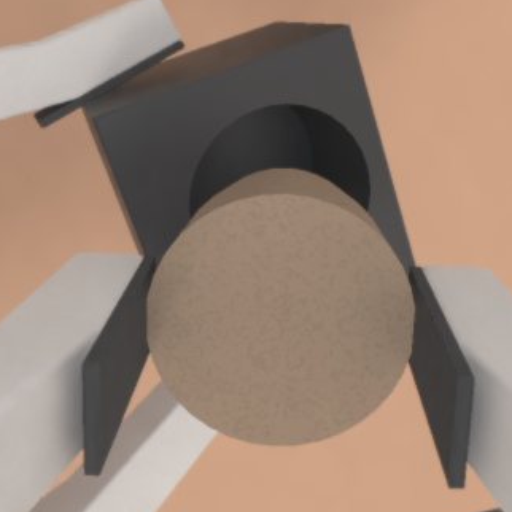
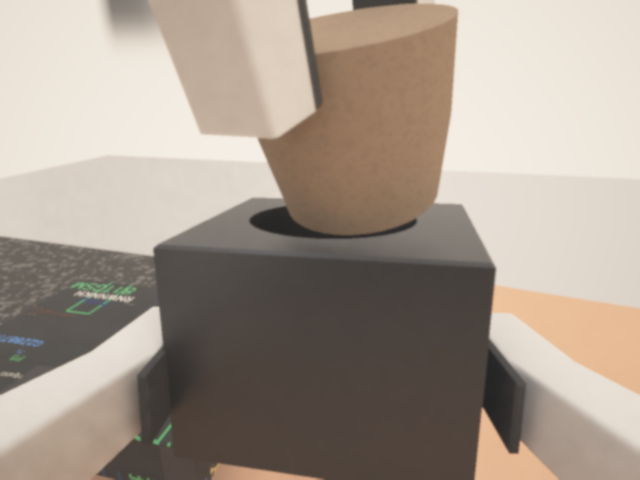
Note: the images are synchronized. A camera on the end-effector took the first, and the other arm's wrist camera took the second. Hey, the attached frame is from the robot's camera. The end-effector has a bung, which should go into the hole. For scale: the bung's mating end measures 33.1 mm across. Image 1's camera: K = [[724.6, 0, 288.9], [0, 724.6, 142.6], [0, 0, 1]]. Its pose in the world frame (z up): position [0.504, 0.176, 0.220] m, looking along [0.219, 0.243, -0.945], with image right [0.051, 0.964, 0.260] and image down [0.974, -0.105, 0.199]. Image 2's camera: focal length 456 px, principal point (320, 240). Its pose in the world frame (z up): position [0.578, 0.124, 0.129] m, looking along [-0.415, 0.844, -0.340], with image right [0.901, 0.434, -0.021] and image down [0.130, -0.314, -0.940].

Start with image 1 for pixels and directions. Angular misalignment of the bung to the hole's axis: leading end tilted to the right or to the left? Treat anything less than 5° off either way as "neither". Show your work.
Leading end at (283, 249)
20 mm back along its center line: (281, 296)
If it were straight, that would be at (329, 291)
The difference has a component of 45.1 px to the left
At about 6.6 px/mm, that's 45.1 / 6.6 = 6.8 mm
Its rear end leans asin(6.8 / 20) = 20° that way, so its leading end points to the right
Answer: right
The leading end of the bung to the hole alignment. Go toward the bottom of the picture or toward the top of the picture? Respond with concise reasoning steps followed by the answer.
Leading end at (283, 249), hole at (283, 199)
Gap along the axis ≈ 5.8 mm
Pushed straight in, it lands at (272, 239)
Its miss has a component of 39.1 px toward the bottom of the picture
Scale that way ≈ 5.48 px/mm
Offset = 39.1 / 5.48 = 7.1 mm
Answer: up
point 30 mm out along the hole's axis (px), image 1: (355, 251)
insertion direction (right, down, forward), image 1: [-0.34, -0.17, 0.93]
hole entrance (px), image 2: (332, 217)
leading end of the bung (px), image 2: (361, 193)
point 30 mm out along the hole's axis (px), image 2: (333, 60)
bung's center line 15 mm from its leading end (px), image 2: (351, 116)
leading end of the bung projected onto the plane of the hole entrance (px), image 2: (360, 223)
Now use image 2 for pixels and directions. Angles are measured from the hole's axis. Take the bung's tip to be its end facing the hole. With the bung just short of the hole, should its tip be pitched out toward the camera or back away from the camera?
Out toward the camera
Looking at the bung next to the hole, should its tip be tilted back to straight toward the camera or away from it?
Its tip should be tilted back toward the camera.
